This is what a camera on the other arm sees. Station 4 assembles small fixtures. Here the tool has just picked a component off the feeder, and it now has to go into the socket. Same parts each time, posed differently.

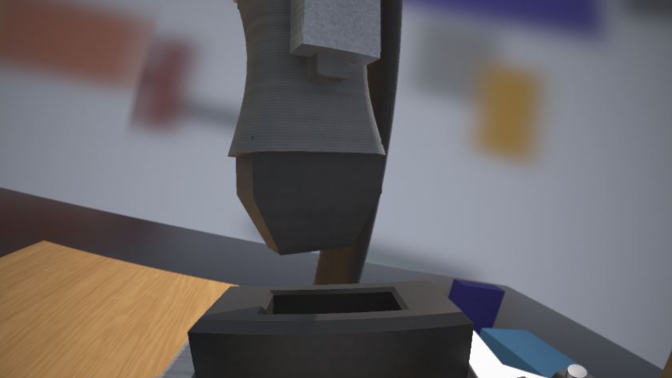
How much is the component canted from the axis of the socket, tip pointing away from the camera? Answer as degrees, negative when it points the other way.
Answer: 2
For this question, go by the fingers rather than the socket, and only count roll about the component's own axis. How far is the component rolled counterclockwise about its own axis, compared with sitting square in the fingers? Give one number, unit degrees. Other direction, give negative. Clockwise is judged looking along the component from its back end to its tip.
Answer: 0
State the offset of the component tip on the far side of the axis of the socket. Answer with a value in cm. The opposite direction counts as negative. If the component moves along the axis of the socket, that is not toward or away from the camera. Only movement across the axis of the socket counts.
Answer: 0.25
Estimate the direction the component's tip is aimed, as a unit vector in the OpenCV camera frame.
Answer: [0.01, 0.99, 0.17]

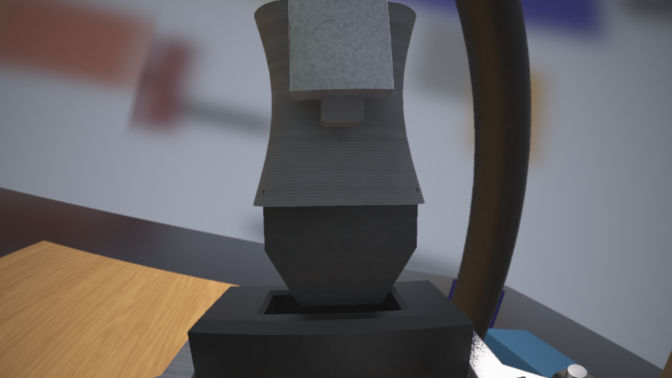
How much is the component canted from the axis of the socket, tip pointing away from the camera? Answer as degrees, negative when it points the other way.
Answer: 1
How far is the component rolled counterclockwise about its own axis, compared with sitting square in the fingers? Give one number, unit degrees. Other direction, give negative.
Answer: 2
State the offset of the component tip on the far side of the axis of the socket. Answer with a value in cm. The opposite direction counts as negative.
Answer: -0.26
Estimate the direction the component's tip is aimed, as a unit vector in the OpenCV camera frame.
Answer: [0.02, 0.99, 0.14]

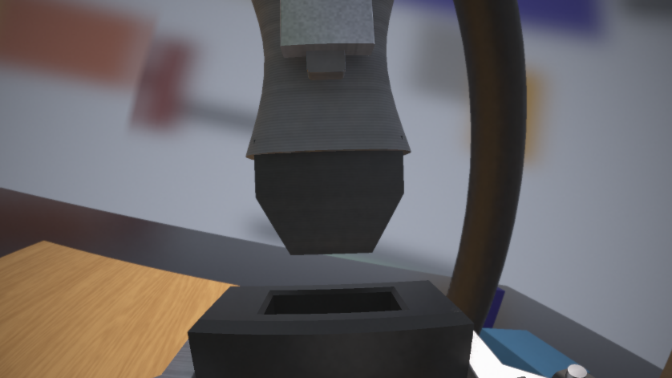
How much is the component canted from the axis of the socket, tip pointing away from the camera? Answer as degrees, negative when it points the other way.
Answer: 0
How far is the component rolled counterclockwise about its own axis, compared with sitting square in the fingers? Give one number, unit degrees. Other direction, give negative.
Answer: 0
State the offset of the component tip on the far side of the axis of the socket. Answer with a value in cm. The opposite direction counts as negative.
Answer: 0.00
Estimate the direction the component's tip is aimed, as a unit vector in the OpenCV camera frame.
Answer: [0.03, 0.99, 0.13]

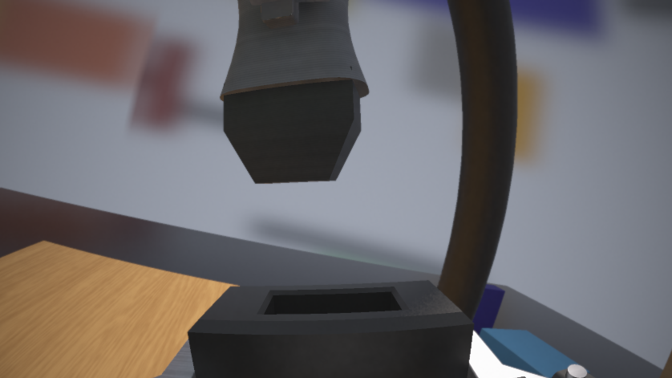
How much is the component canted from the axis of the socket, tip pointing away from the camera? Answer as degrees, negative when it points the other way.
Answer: 0
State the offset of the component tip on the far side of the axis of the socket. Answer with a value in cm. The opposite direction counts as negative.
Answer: 0.52
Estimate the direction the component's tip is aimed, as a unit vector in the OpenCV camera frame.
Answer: [0.03, 0.99, 0.13]

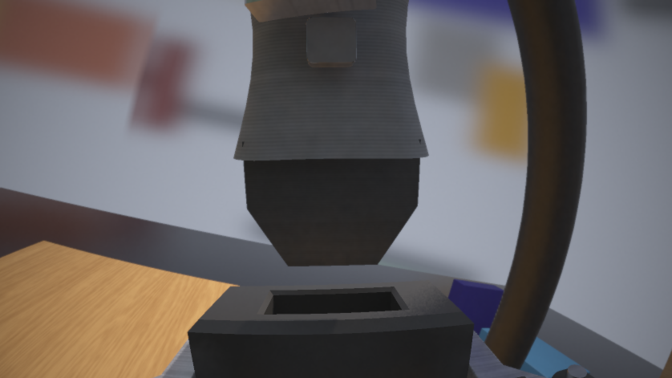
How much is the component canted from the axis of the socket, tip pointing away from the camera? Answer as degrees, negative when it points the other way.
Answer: 12
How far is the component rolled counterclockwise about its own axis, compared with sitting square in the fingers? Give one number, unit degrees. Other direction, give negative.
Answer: 11
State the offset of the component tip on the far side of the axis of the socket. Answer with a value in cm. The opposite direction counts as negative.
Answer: -0.65
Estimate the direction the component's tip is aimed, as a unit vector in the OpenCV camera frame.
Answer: [0.02, 0.94, 0.33]
